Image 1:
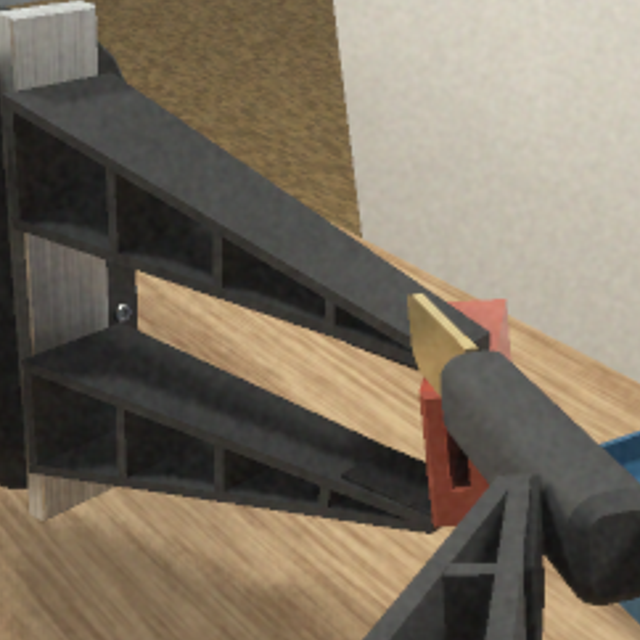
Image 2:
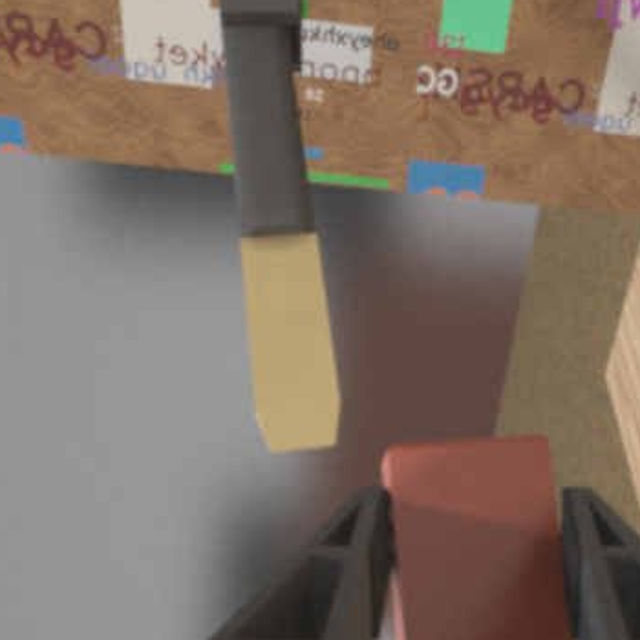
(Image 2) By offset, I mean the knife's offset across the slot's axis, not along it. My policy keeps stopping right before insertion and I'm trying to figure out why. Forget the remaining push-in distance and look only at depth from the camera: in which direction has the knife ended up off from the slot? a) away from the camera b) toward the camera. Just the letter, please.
b

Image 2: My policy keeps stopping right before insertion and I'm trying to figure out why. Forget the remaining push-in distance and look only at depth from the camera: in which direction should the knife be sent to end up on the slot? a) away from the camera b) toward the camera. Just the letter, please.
a

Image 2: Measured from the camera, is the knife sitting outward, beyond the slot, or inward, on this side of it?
Inward

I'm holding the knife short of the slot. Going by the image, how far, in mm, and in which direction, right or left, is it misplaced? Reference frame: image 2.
26 mm, left

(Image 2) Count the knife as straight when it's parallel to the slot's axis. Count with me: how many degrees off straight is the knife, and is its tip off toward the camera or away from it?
18.8 degrees, toward the camera.

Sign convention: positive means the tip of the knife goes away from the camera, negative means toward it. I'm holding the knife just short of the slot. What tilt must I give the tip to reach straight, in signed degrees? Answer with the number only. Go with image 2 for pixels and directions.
18.8

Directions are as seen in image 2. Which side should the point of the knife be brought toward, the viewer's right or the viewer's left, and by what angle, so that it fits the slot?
The viewer's left, 3.6°
